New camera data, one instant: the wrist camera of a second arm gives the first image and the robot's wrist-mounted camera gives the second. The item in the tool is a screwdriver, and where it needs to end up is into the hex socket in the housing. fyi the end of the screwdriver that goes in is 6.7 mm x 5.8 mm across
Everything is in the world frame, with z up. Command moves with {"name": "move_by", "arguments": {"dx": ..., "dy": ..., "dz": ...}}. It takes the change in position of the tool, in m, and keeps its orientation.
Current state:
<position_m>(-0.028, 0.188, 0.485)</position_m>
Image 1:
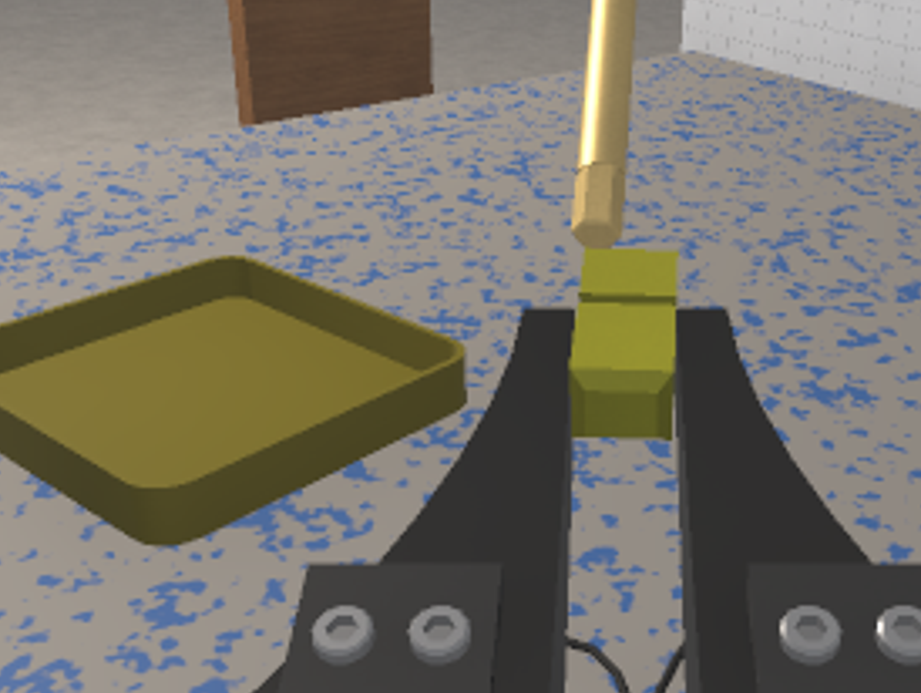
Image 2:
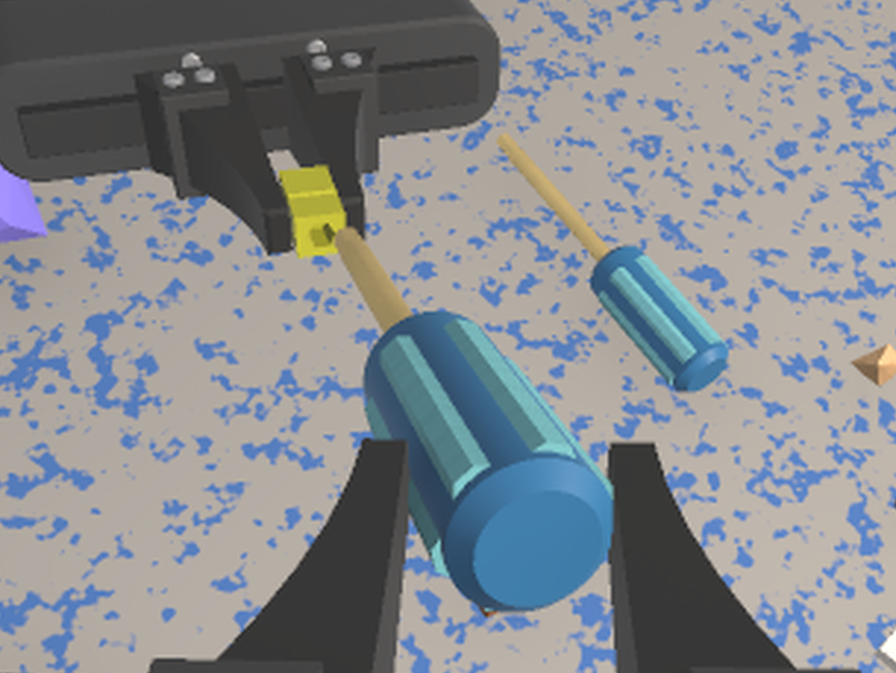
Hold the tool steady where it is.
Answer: {"name": "move_by", "arguments": {"dx": 0.000, "dy": 0.000, "dz": 0.000}}
